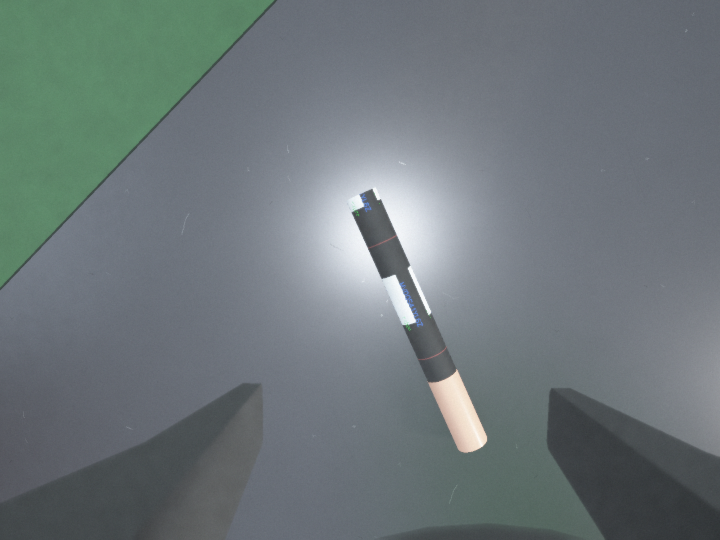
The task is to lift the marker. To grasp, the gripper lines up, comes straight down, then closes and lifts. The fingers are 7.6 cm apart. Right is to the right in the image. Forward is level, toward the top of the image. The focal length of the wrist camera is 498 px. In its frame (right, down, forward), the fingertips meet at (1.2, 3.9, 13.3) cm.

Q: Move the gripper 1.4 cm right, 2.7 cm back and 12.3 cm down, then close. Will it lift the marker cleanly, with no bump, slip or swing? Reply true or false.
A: true

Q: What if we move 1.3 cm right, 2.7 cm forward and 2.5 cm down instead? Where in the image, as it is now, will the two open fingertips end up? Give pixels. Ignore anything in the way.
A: (318, 297) and (563, 300)

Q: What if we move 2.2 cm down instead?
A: (277, 382) and (522, 386)

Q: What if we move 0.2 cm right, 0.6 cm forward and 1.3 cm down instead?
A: (279, 373) and (540, 377)

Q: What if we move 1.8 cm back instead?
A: (264, 476) and (544, 482)
